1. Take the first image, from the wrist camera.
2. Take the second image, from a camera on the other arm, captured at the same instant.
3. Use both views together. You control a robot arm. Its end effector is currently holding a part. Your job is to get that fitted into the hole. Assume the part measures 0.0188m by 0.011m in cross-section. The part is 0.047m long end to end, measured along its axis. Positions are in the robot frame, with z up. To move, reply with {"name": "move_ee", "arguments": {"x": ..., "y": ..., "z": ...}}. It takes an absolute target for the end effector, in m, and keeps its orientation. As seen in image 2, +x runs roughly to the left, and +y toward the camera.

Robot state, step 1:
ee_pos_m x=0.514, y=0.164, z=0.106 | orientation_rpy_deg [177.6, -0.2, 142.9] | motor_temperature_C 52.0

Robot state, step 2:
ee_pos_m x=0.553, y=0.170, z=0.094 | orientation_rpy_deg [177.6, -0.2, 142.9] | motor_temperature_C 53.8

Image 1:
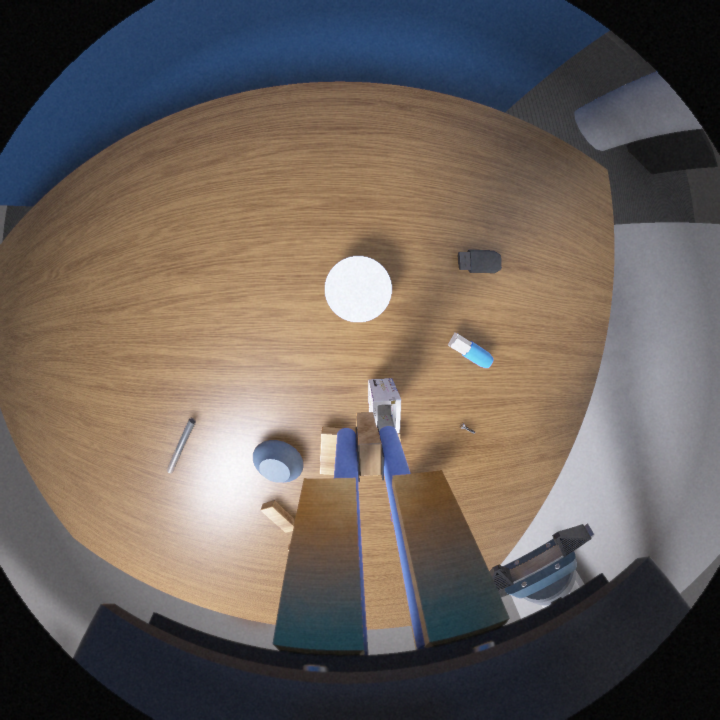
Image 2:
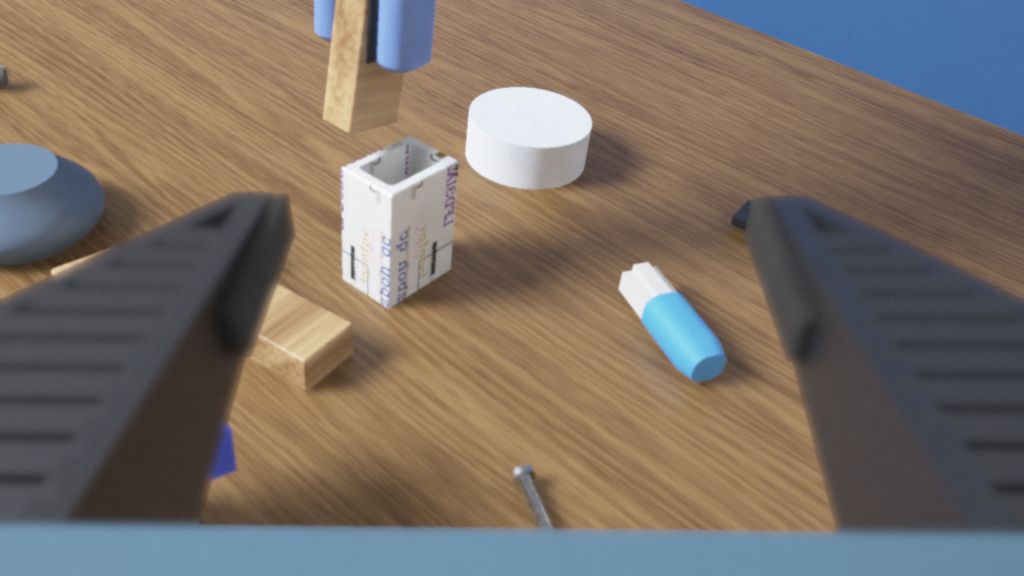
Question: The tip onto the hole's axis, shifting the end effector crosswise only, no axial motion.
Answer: {"name": "move_ee", "arguments": {"x": 0.540, "y": 0.179, "z": 0.094}}

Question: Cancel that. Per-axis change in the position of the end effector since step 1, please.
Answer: x=0.039, y=0.006, z=-0.012

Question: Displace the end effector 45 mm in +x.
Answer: {"name": "move_ee", "arguments": {"x": 0.598, "y": 0.170, "z": 0.094}}
